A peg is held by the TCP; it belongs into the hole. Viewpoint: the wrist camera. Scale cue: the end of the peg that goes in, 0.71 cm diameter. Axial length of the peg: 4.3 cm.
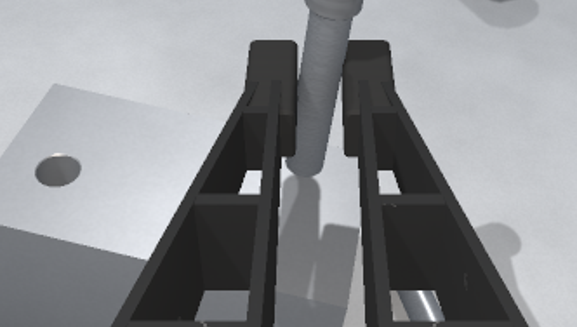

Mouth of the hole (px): (58, 169)
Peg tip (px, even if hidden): (304, 164)
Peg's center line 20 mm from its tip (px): (319, 81)
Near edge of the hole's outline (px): (54, 186)
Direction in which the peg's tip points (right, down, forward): [-0.14, 0.83, 0.54]
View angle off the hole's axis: 43.4 degrees
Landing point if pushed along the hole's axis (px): (301, 177)
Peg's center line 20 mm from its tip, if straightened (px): (319, 81)
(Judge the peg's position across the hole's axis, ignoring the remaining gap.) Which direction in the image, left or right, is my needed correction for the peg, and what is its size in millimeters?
Left, 44 mm
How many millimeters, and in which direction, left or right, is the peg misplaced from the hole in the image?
44 mm, right
